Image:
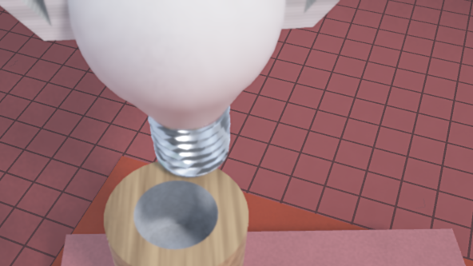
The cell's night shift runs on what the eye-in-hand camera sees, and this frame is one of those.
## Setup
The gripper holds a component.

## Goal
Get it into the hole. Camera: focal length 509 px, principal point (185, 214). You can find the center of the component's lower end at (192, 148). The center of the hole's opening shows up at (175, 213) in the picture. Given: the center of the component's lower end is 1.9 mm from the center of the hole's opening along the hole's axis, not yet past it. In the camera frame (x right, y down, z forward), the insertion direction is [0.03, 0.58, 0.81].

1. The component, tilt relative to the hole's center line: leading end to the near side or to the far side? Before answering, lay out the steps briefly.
Leading end at (192, 148)
20 mm back along its center line: (183, 67)
If it were straight, that would be at (189, 58)
The difference has a component of 7.8 px to the near side
At about 4.23 px/mm, that's 7.8 / 4.23 = 1.8 mm
Its upper end leans asin(1.8 / 20) = 5° that way, so its leading end points to the far side
Final answer: far side
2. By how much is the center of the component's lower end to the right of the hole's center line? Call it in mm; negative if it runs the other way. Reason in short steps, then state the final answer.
Leading end at (192, 148), hole at (175, 213)
Gap along the axis ≈ 1.9 mm
Pushed straight in, it lands at (192, 155)
Its miss has a component of 19.8 px right
Scale that way ≈ 5.54 px/mm
Offset = 19.8 / 5.54 = 3.6 mm
Final answer: +3.6
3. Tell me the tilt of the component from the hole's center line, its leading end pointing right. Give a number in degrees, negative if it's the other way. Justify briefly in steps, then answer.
Leading end at (192, 148)
20 mm back along its center line: (183, 67)
If it were straight, that would be at (189, 58)
The difference has a component of 6.7 px left
At about 6.58 px/mm, that's 6.7 / 6.58 = 1.0 mm
Its upper end leans asin(1.0 / 20) = 3° that way, so its leading end points right
Final answer: +3
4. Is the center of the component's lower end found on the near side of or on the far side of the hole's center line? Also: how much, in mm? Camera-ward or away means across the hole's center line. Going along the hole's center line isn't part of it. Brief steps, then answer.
Leading end at (192, 148), hole at (175, 213)
Gap along the axis ≈ 1.9 mm
Pushed straight in, it lands at (192, 155)
Its miss has a component of 56.9 px to the far side
Scale that way ≈ 4.32 px/mm
Offset = 56.9 / 4.32 = 13.2 mm
Final answer: 13.2 mm to the far side
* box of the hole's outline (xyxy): [133, 180, 218, 249]
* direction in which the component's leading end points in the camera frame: [0.08, 0.50, 0.86]
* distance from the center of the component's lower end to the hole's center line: 13.7 mm
